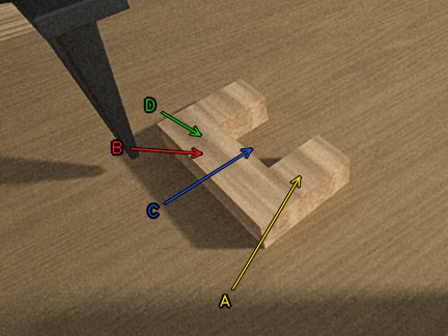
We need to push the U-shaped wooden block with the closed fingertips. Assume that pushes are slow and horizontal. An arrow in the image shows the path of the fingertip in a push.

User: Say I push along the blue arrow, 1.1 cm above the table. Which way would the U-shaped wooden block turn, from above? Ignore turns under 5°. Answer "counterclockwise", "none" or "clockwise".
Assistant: none
